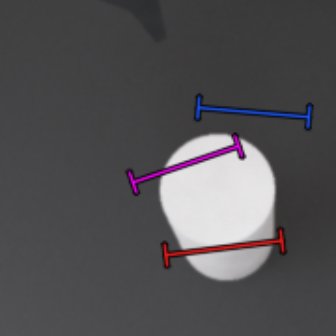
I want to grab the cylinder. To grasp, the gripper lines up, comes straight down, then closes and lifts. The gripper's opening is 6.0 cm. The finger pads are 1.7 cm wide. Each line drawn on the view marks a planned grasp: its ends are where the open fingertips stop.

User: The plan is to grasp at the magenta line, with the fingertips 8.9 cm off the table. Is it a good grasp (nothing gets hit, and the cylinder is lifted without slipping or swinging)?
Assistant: No
